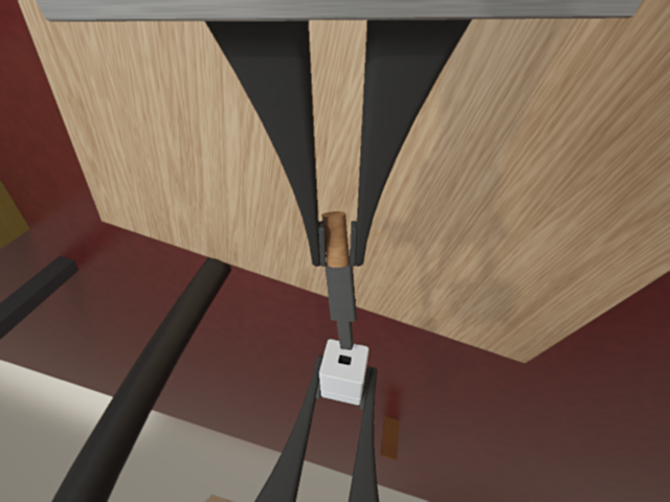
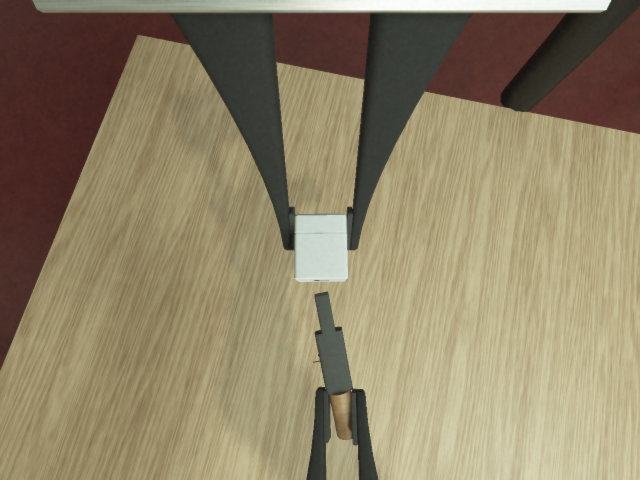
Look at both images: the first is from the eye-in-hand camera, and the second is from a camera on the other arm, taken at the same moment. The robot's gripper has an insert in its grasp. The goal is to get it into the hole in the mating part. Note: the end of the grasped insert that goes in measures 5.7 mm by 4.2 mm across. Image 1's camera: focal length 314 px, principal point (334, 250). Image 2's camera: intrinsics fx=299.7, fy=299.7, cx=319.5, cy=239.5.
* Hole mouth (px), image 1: (344, 360)
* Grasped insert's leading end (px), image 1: (346, 346)
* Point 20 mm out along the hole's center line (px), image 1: (345, 335)
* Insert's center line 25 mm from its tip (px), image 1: (341, 298)
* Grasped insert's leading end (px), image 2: (321, 294)
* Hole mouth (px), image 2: (321, 280)
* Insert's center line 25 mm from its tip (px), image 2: (332, 353)
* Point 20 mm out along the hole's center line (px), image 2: (322, 335)
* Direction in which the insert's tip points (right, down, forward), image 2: [-0.18, -0.97, -0.13]
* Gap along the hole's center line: 5.1 mm
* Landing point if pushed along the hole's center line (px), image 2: (321, 280)
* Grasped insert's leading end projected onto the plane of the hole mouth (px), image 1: (346, 352)

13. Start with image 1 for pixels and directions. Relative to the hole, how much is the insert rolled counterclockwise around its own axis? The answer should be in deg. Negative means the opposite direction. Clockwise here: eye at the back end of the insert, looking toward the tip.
-1

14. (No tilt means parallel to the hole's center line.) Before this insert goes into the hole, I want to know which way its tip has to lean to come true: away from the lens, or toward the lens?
Away from the lens

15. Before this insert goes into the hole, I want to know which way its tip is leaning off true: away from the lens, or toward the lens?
Toward the lens

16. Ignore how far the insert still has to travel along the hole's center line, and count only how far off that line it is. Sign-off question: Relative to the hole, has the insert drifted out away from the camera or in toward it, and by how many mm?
Out away from the camera, 3.6 mm

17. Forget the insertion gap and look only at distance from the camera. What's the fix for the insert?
Move it toward the camera.

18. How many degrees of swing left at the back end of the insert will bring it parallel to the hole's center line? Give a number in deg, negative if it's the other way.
-6

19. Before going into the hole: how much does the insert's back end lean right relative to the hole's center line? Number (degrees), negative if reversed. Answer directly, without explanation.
-6

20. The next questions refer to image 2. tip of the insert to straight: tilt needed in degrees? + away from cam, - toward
+19°
